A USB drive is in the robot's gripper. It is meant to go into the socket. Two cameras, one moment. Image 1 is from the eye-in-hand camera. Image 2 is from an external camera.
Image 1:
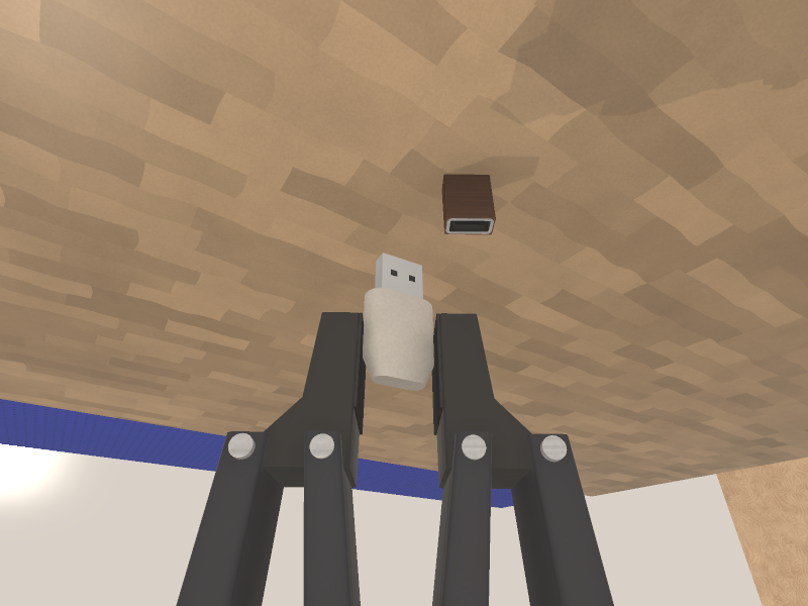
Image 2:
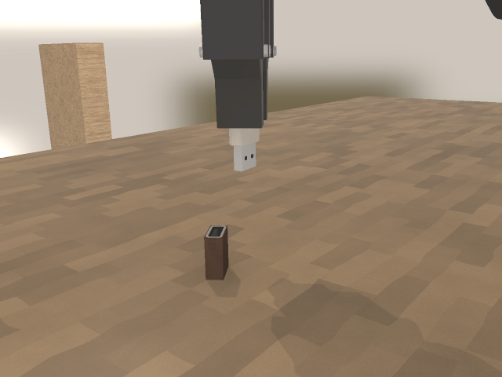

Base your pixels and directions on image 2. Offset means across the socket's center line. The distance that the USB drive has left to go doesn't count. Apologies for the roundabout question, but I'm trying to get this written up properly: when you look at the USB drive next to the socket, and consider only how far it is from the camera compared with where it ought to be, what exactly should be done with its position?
Move it closer to the camera

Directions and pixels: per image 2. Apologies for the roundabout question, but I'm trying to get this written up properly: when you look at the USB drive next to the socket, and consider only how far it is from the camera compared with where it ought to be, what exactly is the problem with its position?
It's too far from the camera

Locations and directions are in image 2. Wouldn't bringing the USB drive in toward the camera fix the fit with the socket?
Yes

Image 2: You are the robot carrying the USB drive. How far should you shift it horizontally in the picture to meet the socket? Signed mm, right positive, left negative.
-13.8 mm

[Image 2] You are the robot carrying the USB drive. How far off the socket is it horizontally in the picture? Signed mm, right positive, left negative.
+13.8 mm
